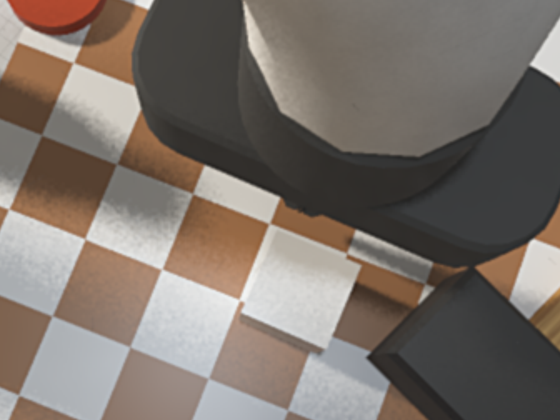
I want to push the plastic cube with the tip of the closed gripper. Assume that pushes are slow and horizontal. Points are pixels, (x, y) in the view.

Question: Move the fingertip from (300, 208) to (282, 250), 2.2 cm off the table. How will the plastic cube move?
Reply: It slides, and turns counterclockwise by about 5° (seen from above).
